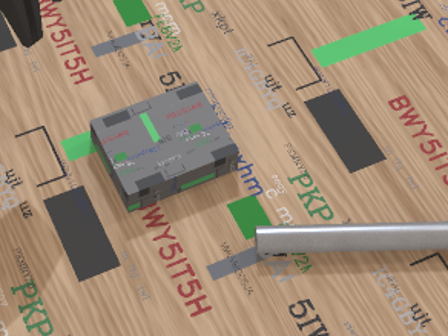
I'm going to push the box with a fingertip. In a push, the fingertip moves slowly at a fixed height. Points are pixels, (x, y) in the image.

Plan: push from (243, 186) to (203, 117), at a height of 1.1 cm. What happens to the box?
It slides, and turns counterclockwise by about 45° (seen from above).
